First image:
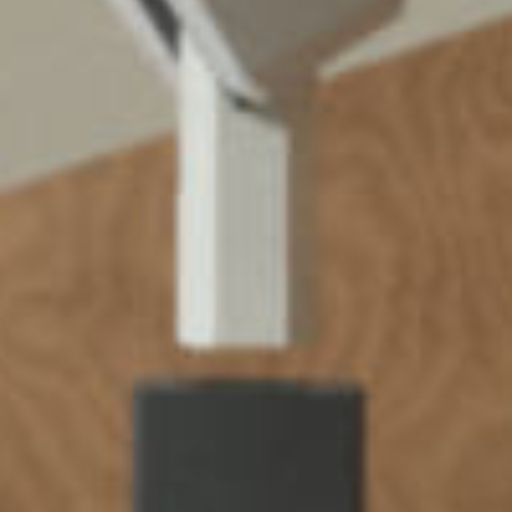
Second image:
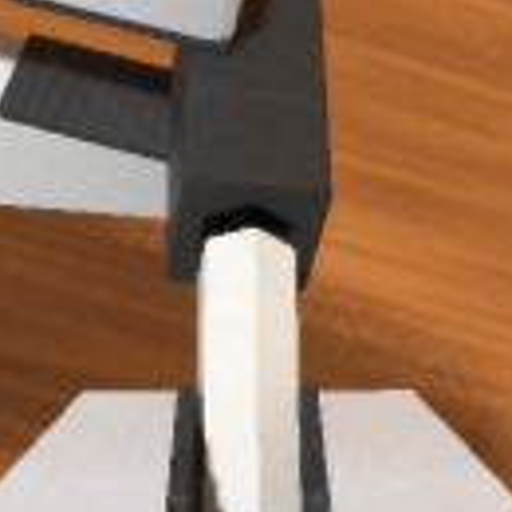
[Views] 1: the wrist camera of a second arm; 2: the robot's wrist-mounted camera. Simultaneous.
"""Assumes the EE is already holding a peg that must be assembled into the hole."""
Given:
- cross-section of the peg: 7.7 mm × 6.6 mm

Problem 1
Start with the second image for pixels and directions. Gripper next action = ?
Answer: It's lined up and straight, so slide it straight in.
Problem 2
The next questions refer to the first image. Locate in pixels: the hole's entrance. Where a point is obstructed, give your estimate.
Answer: (249, 383)
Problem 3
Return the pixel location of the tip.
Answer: (249, 343)
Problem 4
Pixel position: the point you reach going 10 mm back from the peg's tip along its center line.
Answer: (250, 161)
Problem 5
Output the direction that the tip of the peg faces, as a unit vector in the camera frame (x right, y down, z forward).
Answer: [-0.01, 1.00, -0.01]
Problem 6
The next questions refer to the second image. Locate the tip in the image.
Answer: (246, 260)
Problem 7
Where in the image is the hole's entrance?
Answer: (246, 237)
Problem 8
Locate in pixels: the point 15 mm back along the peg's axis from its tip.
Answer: (247, 425)
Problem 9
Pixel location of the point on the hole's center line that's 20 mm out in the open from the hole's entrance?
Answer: (249, 459)
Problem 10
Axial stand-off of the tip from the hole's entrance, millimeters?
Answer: 2.2 mm
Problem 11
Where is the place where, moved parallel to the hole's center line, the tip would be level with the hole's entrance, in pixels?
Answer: (246, 237)
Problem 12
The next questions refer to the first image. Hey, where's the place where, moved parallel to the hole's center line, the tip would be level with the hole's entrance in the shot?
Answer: (249, 383)
